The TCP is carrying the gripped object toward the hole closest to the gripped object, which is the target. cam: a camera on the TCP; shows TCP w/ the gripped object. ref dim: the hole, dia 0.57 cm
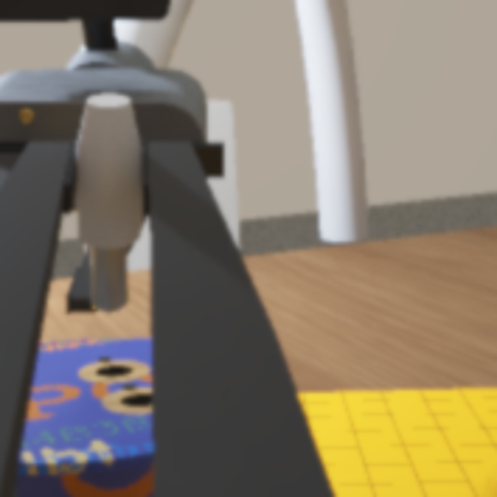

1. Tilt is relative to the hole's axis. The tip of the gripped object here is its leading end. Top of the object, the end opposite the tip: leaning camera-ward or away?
Camera-ward
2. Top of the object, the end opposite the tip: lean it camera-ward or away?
Away
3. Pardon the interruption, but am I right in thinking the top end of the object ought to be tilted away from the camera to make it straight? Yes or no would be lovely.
Yes
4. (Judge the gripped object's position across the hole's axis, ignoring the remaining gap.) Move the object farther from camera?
Yes
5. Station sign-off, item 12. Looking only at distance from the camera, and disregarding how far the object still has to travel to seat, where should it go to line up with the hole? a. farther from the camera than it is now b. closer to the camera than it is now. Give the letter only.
a
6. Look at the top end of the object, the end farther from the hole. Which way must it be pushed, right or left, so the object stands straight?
Left
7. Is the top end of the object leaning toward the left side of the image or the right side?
Right side
